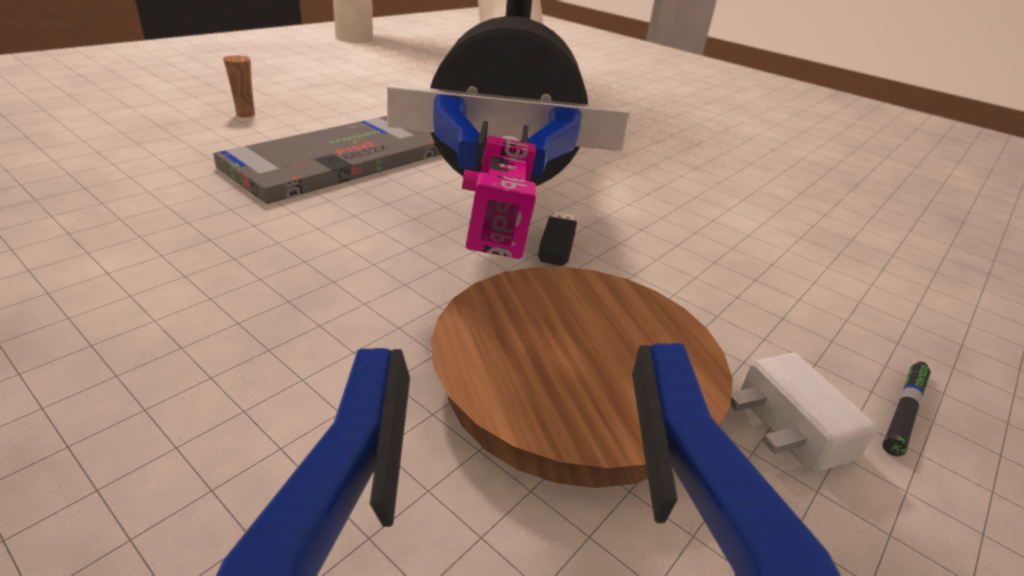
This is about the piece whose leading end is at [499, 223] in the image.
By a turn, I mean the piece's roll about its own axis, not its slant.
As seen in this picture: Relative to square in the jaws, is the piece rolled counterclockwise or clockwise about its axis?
Clockwise

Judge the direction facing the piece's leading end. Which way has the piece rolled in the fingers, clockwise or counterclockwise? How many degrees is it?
Clockwise, 6 degrees
